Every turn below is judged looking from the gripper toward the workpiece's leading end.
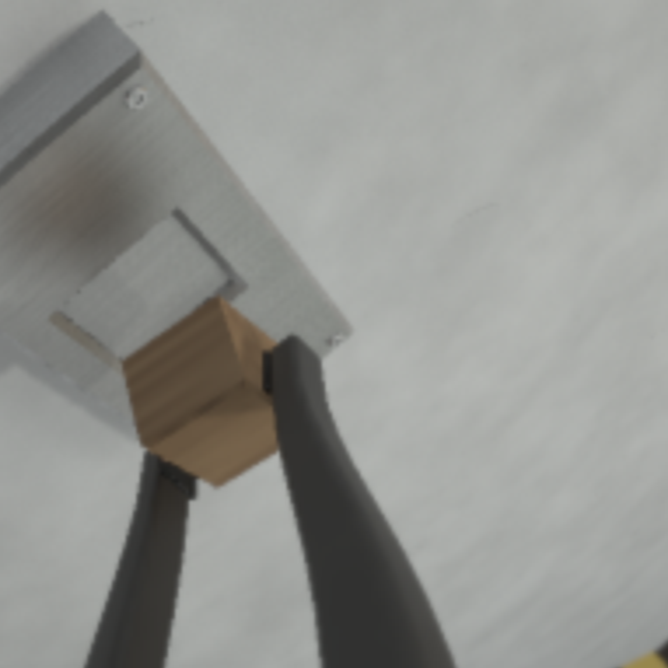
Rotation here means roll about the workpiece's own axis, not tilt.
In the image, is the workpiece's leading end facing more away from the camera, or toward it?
away
